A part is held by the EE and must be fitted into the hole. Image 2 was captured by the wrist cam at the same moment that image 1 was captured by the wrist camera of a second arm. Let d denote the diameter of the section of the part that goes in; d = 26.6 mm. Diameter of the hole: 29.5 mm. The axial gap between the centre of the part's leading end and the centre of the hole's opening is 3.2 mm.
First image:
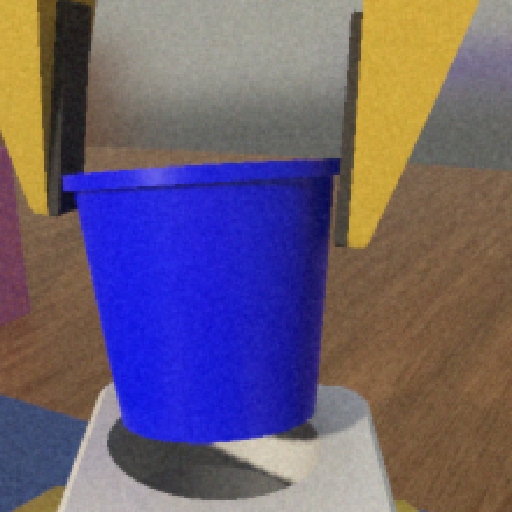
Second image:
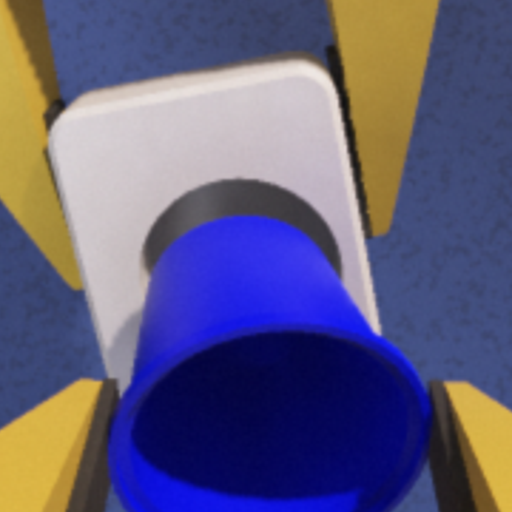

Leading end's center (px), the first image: (218, 412)
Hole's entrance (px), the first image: (214, 440)
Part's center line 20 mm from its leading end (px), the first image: (209, 269)
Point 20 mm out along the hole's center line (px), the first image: (219, 305)
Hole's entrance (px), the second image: (240, 276)
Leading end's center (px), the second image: (239, 298)
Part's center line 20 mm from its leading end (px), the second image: (258, 384)
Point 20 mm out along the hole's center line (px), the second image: (236, 332)
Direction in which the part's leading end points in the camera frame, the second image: [-0.12, -0.35, 0.93]
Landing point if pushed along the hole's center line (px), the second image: (240, 289)
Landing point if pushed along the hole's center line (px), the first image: (218, 433)
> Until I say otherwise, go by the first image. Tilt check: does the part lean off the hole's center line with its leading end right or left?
Right
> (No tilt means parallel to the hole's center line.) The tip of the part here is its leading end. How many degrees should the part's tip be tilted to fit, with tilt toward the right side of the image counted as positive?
-5.3°
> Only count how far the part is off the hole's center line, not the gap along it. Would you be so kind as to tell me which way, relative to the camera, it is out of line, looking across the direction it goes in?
Away from the camera
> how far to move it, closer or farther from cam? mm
closer, 2 mm
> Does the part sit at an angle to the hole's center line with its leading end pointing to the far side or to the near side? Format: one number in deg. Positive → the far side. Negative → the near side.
-12.6
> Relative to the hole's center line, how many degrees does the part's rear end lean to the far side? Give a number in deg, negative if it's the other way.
12.6
